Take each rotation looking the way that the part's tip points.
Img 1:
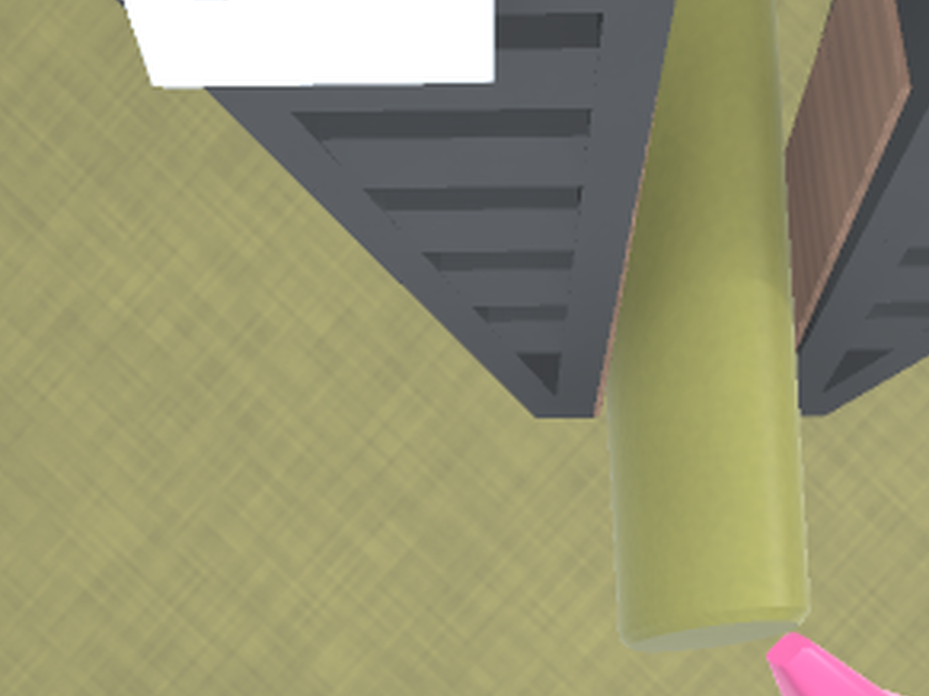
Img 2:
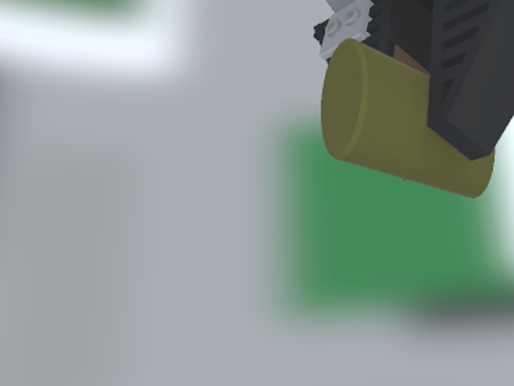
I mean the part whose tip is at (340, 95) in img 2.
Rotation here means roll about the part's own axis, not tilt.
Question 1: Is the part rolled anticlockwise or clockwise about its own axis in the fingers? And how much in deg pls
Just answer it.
anticlockwise, 7 degrees
